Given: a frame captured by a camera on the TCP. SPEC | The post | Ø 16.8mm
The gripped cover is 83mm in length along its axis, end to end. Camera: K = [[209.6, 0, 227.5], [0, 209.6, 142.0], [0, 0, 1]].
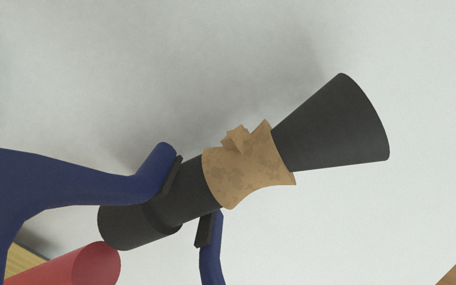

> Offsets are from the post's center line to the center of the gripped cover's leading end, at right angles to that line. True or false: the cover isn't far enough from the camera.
False
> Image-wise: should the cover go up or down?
Down
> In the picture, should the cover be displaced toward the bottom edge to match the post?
Yes
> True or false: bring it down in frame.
True
